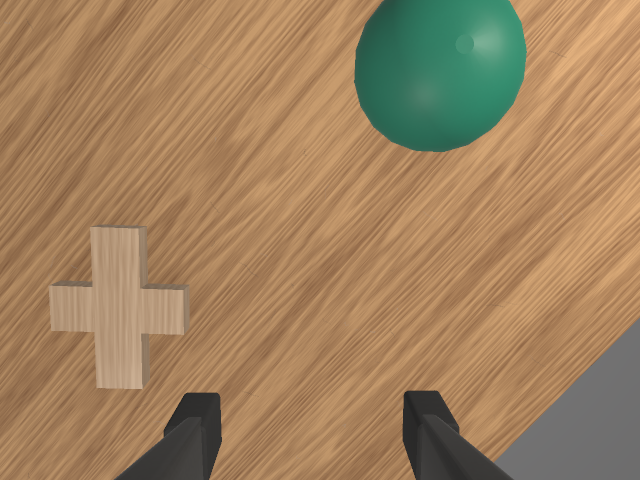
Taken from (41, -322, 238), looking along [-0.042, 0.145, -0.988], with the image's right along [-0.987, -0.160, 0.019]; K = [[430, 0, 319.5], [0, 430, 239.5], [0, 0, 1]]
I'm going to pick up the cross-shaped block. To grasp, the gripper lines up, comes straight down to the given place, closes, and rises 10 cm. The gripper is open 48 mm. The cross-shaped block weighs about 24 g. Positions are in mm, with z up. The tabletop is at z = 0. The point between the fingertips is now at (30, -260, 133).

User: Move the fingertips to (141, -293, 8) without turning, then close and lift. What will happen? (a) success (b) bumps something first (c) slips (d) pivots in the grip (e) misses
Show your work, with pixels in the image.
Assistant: Open fingertips: (70, 198) and (161, 198)
Their height above the table: 8 mm
Way in: clear.
Between the pads: nothing. They close 8 mm to the side of it.
Answer: e
